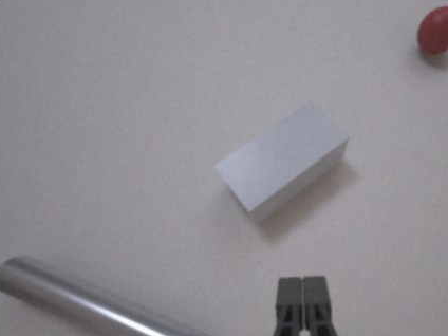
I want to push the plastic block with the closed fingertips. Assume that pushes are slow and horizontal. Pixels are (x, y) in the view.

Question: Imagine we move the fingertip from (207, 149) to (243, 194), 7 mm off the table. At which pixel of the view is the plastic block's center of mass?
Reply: (284, 162)

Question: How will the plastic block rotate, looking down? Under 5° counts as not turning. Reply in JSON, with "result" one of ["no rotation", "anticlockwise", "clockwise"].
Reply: {"result": "anticlockwise"}
